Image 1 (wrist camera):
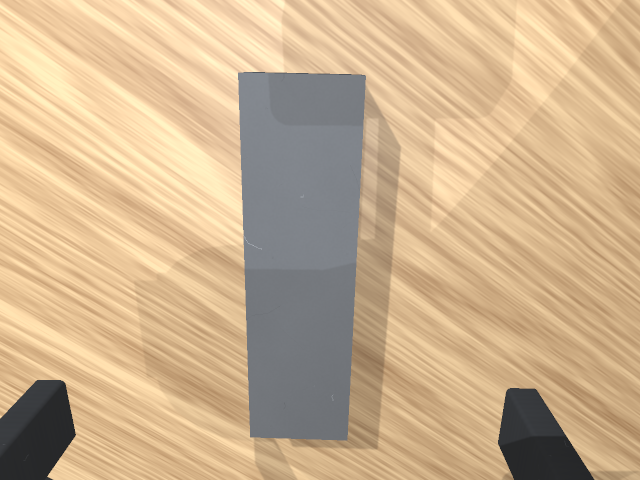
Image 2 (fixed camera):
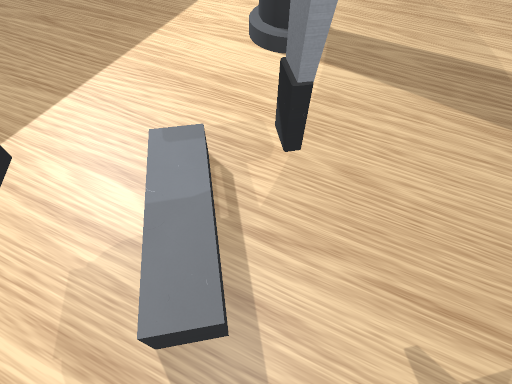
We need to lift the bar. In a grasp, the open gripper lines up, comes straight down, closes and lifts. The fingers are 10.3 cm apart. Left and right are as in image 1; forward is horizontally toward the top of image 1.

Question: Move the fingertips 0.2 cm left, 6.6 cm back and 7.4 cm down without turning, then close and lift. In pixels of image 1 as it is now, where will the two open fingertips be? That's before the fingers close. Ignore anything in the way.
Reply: (179, 419) and (418, 424)

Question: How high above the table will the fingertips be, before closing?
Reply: 0.7 cm

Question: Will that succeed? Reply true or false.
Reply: false

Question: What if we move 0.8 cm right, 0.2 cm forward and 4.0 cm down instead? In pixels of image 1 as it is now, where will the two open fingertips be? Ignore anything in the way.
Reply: (159, 318) and (484, 323)

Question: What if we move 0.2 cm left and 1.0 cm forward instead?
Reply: (58, 374) and (499, 382)
